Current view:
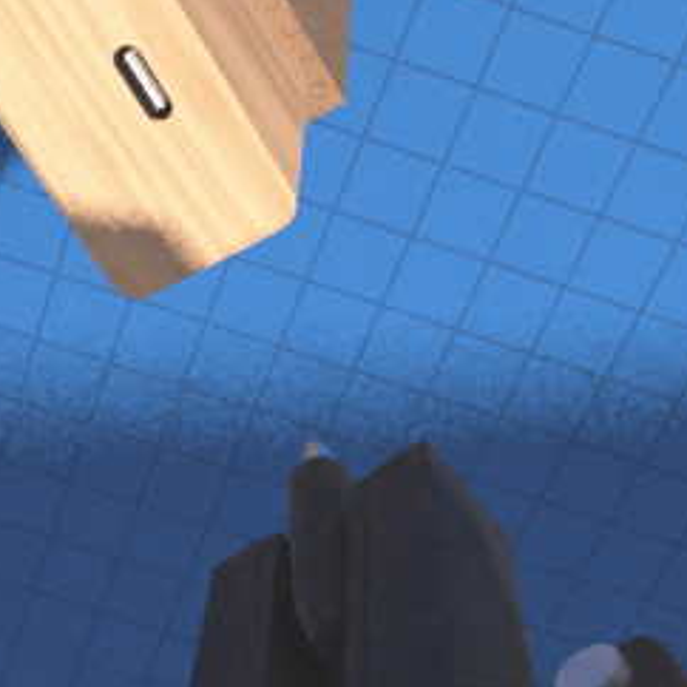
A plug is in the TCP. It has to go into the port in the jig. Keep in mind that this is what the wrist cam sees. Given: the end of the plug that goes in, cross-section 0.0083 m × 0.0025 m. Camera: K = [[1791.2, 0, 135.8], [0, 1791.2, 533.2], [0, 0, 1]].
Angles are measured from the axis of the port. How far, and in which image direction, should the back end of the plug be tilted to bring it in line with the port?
2.7° to the left

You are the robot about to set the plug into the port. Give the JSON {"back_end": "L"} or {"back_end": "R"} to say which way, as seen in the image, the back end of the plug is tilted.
{"back_end": "R"}

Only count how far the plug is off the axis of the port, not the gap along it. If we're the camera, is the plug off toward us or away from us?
away from us

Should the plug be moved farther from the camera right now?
No

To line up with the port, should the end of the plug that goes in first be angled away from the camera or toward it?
toward

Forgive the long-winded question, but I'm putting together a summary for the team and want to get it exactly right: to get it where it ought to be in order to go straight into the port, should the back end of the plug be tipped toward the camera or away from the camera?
Away

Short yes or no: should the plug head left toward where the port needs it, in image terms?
Yes

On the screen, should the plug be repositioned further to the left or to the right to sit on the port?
It should be repositioned further to the left.

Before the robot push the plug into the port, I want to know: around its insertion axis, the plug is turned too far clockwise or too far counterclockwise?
Too far counterclockwise

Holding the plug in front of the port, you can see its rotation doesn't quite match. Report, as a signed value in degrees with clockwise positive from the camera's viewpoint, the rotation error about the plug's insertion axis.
-8.5 degrees

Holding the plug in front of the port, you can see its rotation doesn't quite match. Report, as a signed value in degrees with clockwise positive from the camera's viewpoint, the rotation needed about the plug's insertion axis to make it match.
+8.5 degrees
